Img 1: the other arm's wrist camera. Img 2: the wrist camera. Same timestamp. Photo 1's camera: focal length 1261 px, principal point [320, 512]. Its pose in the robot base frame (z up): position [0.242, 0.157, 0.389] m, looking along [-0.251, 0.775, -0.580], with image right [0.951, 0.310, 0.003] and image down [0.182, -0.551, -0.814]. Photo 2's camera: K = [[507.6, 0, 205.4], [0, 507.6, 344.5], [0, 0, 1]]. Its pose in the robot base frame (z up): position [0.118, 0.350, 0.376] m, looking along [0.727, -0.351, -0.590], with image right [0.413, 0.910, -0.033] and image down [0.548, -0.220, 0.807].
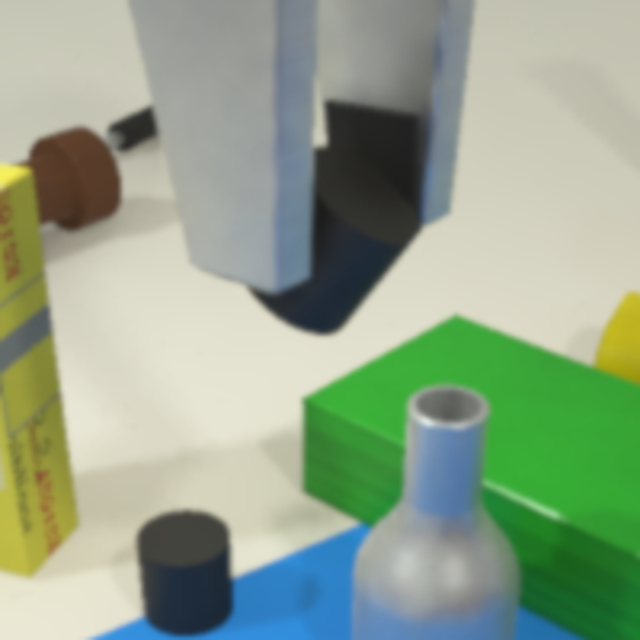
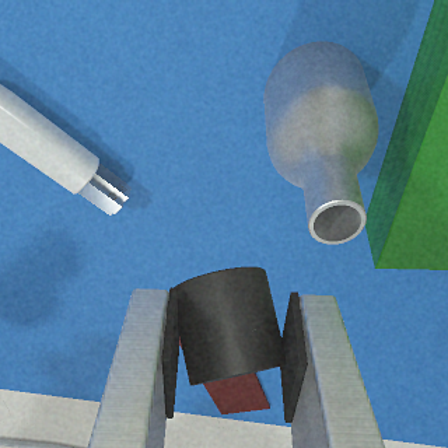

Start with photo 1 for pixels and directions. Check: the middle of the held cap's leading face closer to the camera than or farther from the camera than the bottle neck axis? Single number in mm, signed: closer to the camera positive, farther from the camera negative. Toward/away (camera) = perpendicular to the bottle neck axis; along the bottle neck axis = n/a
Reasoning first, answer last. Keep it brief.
Photo 1: leading end at [292, 288], bottle neck at [448, 405]
Photo 2: leading end at [217, 281], bottle neck at [337, 223]
Let g be the gap along the axis, d the offset away from photo 1's camera, and s the offset to the right in photo 1
s ≈ -25.5 mm
In photo 1 it looks 15.9 mm out along the axis: 0.86 g + 0.51 d + 0.03 s = 15.9
In photo 2 it looks -24.2 mm across the axis (right is positive): 0.94 d + 0.35 s = -24.2
Solving: g = 29.0 mm, d = -16.2 mm
Answer: 16.2

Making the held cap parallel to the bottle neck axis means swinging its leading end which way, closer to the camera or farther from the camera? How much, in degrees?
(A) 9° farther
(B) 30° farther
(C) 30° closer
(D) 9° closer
D

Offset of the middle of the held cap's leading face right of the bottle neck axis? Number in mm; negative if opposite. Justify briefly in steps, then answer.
Leading end at [292, 288], bottle neck at [448, 405]
Gap along the axis ≈ 29.0 mm
Pushed straight on, it lands at [294, 452]
Its miss has a component of 152.9 px left
Scale that way ≈ 5.98 px/mm
Offset = 152.9 / 5.98 = 25.6 mm
Answer: -25.6

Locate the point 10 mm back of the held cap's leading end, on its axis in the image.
[328, 240]

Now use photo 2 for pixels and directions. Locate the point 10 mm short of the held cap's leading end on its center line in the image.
[228, 330]

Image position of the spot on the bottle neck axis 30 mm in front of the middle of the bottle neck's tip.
[354, 318]

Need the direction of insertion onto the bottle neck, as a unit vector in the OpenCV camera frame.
[0.03, -0.81, 0.59]

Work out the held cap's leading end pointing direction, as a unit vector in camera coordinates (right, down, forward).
[-0.21, -0.97, 0.09]

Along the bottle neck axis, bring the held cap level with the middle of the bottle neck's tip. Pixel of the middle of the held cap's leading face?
[220, 189]

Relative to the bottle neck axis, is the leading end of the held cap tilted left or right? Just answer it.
Left

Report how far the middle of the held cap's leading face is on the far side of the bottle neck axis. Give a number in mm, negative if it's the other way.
-14.4

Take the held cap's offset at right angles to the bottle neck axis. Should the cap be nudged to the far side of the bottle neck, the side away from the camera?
Yes
